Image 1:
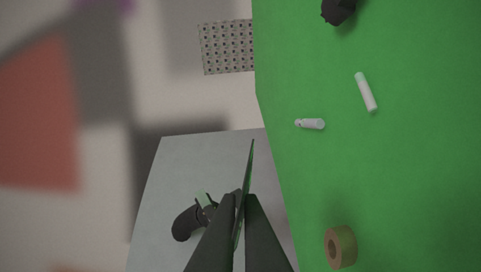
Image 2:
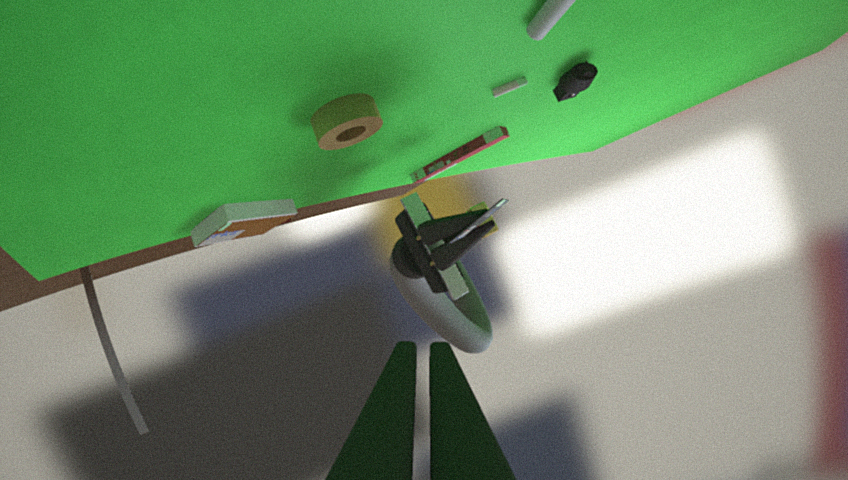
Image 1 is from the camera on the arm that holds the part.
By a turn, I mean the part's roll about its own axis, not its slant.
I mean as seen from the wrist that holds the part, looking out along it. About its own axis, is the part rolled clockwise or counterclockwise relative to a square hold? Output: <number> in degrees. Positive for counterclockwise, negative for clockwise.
-11
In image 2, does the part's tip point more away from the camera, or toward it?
Toward
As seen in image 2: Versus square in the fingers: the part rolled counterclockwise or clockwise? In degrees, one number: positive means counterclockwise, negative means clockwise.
11
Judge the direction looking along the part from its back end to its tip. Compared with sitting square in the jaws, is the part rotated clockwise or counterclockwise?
Clockwise
